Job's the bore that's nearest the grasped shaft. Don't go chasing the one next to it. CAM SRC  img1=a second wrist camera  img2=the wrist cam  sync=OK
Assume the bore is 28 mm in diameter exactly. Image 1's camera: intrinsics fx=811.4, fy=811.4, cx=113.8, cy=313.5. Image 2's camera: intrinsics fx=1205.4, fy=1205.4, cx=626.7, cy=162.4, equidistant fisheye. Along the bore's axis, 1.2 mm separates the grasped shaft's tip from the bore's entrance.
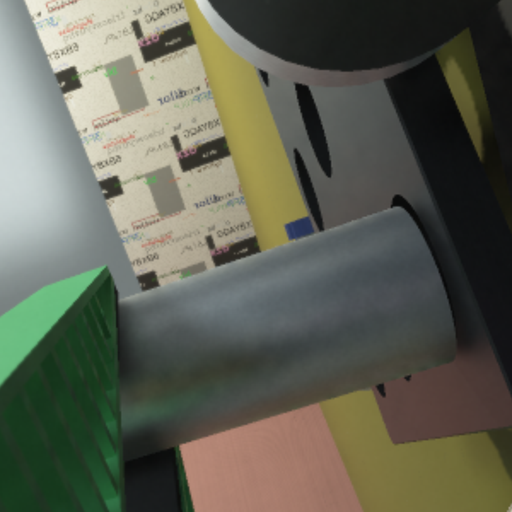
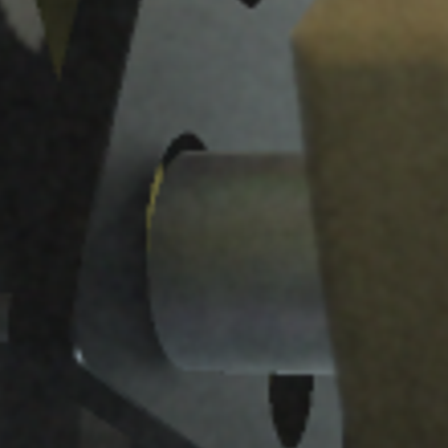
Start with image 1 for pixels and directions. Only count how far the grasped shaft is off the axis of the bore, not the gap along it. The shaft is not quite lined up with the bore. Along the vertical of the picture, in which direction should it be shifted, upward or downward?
Upward
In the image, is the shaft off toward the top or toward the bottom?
Bottom
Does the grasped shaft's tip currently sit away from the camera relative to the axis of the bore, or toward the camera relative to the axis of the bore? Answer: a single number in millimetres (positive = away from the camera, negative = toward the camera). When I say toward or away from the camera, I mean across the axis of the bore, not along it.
-4
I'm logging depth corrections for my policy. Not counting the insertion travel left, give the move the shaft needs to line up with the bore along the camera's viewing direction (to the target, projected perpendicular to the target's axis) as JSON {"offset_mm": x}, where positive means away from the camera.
{"offset_mm": 4}
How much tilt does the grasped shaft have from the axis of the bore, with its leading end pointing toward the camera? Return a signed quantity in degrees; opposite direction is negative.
0
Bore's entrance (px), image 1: (421, 273)
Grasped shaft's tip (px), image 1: (422, 284)
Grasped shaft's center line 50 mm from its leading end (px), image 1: (135, 376)
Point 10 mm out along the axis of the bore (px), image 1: (363, 292)
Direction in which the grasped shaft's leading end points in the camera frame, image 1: [0.94, -0.31, -0.15]
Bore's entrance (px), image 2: (189, 243)
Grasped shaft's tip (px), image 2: (188, 260)
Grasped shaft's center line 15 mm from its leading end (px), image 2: (304, 262)
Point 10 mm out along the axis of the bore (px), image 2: (263, 244)
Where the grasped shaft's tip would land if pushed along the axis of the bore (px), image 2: (179, 260)
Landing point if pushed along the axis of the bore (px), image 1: (429, 281)
